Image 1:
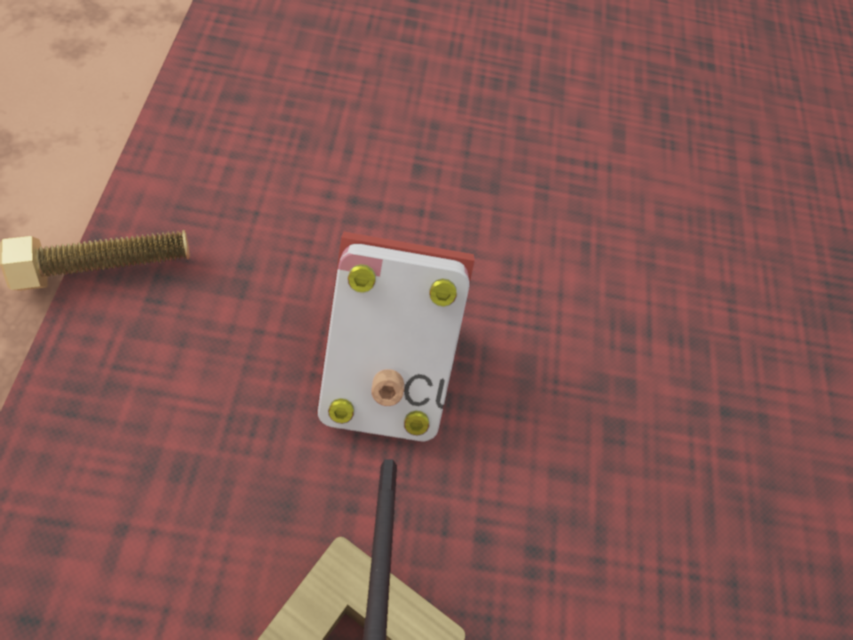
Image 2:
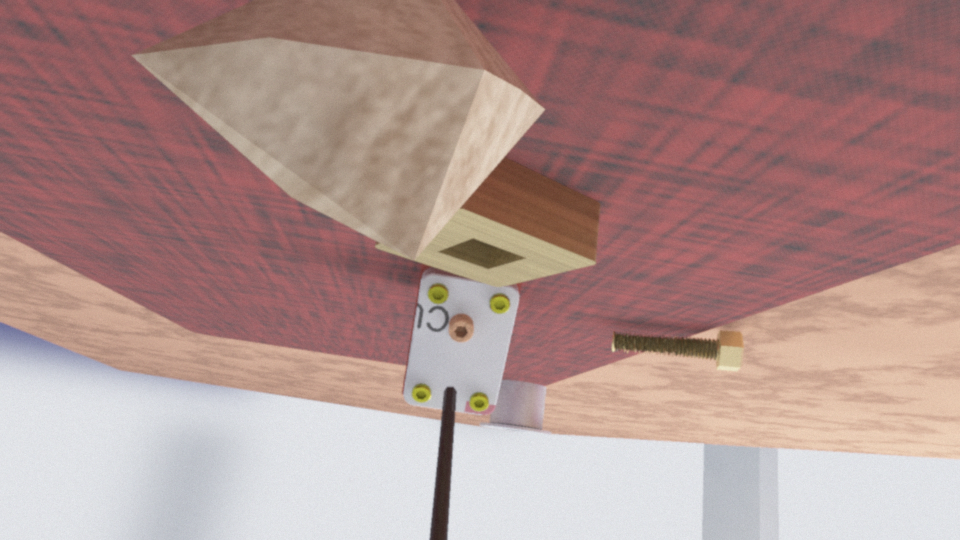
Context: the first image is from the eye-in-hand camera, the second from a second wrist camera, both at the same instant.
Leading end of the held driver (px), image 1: (389, 464)
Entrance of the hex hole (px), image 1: (387, 393)
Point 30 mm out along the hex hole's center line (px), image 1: (378, 469)
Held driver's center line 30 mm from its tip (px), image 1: (380, 573)
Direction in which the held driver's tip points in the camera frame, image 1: [0.00, -0.37, 0.93]
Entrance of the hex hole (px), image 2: (461, 331)
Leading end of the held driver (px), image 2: (450, 390)
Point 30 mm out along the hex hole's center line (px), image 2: (458, 387)
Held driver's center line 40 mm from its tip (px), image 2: (440, 517)
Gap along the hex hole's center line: 29.9 mm
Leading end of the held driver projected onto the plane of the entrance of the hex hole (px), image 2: (453, 334)
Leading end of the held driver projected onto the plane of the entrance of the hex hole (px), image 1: (396, 389)
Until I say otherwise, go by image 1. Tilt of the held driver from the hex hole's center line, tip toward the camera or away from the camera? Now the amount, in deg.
Away, 1°
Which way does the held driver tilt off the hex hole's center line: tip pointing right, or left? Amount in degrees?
0°
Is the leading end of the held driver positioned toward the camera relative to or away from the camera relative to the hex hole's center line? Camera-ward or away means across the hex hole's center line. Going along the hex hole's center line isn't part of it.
Toward
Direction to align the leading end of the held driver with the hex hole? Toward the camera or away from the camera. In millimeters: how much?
Away, 1.2 mm
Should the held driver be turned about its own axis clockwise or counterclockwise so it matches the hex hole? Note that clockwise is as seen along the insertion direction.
Clockwise
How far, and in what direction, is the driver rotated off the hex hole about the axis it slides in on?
10 degrees counterclockwise
